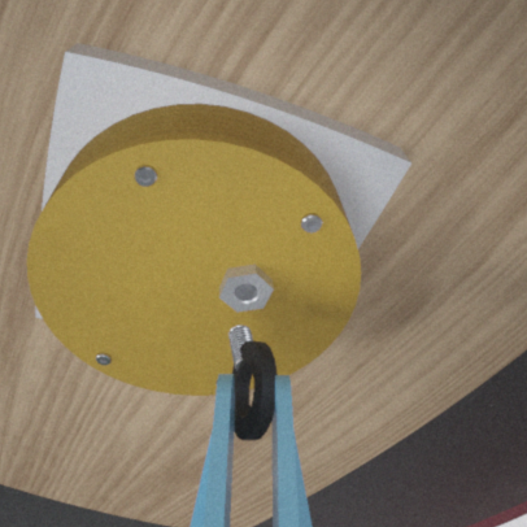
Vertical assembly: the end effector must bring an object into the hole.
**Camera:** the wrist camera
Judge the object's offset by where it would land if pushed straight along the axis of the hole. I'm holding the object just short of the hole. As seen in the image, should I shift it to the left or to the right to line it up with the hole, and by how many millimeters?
To the right, 2.2 mm
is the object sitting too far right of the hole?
no
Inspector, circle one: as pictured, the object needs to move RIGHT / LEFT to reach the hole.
Right
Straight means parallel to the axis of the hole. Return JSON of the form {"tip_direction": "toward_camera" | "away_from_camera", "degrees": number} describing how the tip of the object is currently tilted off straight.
{"tip_direction": "away_from_camera", "degrees": 2}
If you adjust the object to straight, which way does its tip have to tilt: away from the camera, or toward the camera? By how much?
Toward the camera, 2 degrees
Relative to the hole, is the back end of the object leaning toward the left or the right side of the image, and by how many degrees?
Toward the right side, 6 degrees
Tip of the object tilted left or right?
Left
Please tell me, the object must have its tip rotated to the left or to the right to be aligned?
To the right.
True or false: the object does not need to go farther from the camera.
True
